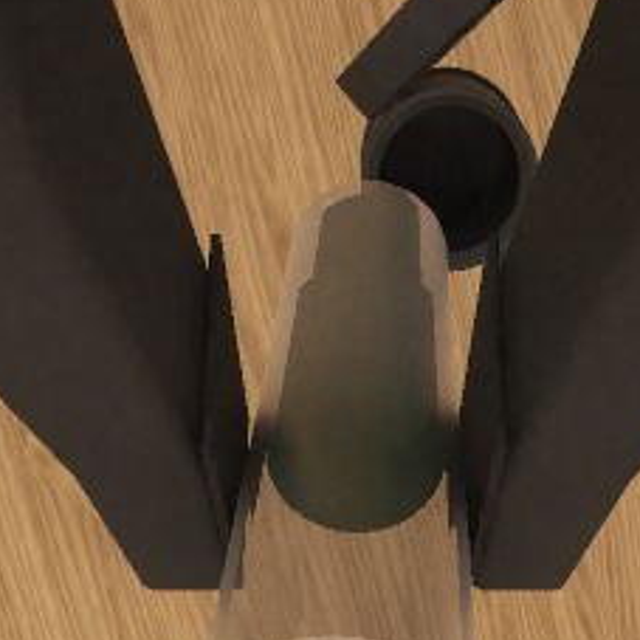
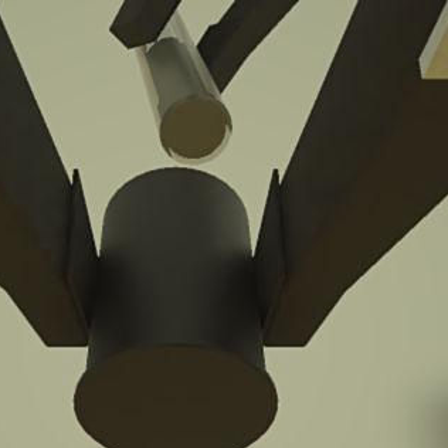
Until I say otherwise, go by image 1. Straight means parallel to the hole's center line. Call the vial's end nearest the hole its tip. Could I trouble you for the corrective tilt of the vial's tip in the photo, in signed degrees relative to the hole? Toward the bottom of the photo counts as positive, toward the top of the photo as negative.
+11°
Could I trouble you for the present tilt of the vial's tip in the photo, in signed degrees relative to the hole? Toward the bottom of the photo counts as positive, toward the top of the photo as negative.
-11°
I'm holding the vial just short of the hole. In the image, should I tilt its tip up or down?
Down
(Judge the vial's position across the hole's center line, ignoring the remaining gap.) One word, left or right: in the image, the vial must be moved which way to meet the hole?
right
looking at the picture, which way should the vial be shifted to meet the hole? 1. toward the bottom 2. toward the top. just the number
2
